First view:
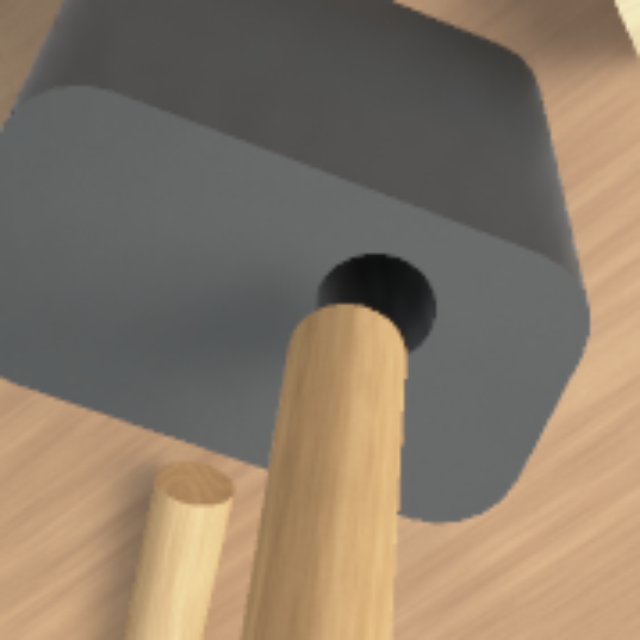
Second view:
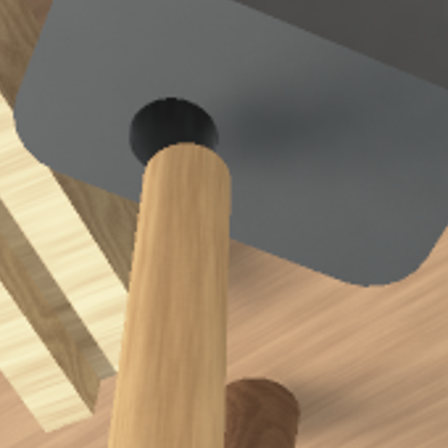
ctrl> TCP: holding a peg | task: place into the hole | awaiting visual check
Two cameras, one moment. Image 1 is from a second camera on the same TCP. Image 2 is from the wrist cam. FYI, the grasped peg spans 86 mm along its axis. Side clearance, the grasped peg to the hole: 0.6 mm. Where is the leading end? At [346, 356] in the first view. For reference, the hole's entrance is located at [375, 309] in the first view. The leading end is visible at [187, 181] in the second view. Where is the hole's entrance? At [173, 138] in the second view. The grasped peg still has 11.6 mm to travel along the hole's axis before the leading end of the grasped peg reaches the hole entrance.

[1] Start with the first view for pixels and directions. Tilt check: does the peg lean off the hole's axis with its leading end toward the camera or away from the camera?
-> Toward

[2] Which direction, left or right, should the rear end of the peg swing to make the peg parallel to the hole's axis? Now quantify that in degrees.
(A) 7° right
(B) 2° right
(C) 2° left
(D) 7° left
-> B

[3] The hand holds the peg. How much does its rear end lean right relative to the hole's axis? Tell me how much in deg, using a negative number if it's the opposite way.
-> -2

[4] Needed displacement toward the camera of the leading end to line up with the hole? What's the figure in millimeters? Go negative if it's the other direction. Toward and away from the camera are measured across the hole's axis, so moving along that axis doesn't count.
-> -0.3

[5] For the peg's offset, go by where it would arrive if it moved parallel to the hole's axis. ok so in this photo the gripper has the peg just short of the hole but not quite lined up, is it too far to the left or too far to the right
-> too far to the left

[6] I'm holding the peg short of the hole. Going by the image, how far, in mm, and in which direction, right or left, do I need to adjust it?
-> 2.9 mm, right
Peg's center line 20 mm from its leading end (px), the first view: [335, 461]
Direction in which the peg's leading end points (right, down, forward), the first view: [0.02, -0.52, 0.85]
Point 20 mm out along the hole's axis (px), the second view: [160, 211]
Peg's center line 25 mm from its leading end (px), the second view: [179, 281]
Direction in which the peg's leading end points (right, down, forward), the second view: [0.02, -0.52, 0.85]
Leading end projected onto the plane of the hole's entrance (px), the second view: [193, 140]
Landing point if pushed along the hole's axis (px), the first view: [348, 306]
